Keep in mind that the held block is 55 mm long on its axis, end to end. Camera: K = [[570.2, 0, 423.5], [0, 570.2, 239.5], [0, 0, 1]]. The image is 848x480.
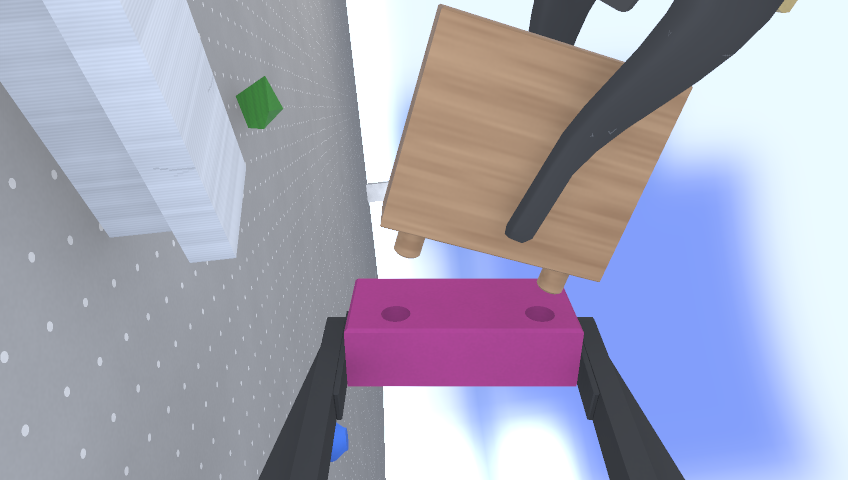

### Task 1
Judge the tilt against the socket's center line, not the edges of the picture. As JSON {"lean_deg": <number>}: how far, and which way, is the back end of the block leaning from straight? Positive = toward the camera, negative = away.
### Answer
{"lean_deg": -2}
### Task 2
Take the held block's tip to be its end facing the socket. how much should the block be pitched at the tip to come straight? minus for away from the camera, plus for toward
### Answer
-2°
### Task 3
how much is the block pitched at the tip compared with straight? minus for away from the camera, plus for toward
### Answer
+2°
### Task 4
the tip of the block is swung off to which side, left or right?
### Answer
left
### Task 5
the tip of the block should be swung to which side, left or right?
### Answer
right
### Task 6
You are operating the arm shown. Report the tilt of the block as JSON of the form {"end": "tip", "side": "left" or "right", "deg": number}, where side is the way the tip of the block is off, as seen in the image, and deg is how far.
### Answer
{"end": "tip", "side": "left", "deg": 16}
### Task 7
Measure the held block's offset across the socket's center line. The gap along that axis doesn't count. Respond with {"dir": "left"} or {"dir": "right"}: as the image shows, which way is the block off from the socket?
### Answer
{"dir": "right"}
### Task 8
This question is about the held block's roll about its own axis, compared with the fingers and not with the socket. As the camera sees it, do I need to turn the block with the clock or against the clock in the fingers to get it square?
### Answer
against
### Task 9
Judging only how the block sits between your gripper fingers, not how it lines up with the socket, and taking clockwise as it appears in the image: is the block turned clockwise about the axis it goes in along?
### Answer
Yes
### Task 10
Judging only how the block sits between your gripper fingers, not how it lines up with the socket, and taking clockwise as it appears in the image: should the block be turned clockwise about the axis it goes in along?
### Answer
No
